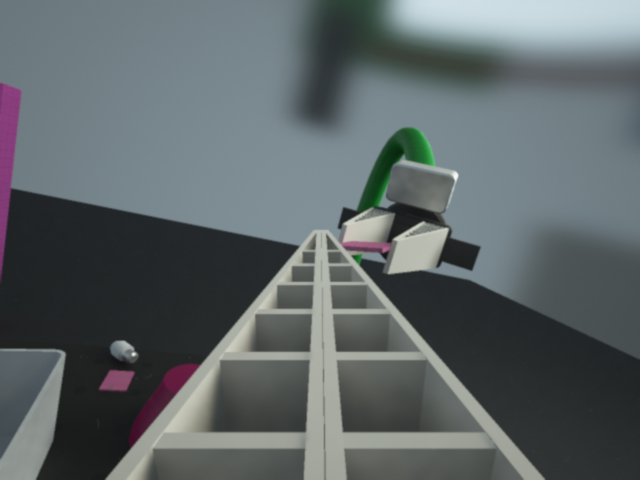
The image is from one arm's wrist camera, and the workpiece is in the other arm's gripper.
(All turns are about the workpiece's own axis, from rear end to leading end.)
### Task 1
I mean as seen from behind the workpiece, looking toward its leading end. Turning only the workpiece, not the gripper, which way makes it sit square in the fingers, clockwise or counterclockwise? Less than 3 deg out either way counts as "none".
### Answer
counterclockwise
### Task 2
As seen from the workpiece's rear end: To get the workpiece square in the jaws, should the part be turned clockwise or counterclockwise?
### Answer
counterclockwise
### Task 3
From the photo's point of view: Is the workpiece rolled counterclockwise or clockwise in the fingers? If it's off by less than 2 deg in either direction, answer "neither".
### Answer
counterclockwise
